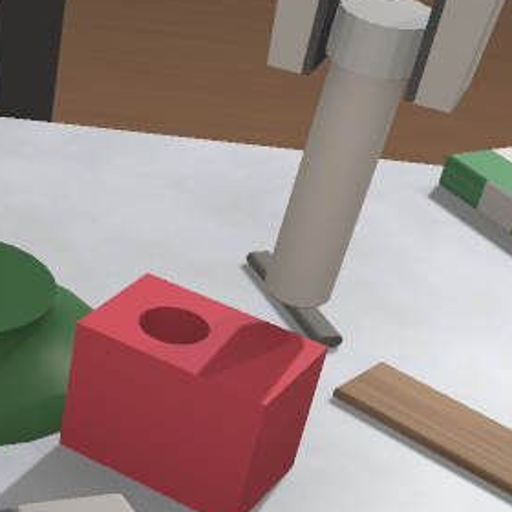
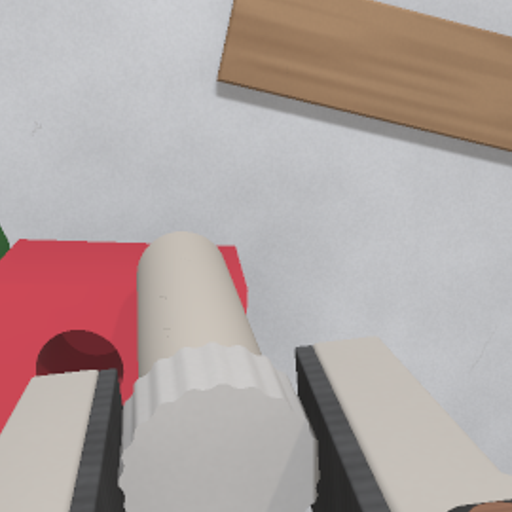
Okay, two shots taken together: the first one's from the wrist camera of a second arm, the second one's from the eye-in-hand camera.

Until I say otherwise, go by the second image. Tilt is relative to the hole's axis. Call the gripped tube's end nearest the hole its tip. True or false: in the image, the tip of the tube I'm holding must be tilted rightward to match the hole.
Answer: True

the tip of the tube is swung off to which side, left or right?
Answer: left

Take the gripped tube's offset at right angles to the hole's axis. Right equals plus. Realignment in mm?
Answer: -15 mm

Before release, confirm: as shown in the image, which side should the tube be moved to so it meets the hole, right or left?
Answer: Left

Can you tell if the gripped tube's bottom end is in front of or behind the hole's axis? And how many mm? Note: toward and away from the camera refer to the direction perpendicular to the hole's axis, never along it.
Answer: In front, 26 mm

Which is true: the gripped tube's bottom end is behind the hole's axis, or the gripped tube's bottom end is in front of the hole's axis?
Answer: In front
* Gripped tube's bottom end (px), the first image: (296, 291)
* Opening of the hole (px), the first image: (174, 325)
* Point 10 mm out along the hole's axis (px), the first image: (181, 289)
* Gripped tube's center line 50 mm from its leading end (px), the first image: (359, 98)
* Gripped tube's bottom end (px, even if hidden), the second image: (181, 273)
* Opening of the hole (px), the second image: (79, 370)
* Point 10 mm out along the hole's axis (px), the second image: (73, 391)
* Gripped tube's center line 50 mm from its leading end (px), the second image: (205, 391)
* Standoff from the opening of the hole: 8 mm
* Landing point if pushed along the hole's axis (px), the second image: (181, 263)
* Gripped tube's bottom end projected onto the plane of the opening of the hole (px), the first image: (288, 319)

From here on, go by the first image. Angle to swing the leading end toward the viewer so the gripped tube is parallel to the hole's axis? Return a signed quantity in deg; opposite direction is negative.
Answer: 2

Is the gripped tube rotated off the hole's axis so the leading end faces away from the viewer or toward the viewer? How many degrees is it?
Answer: Away, 2 degrees
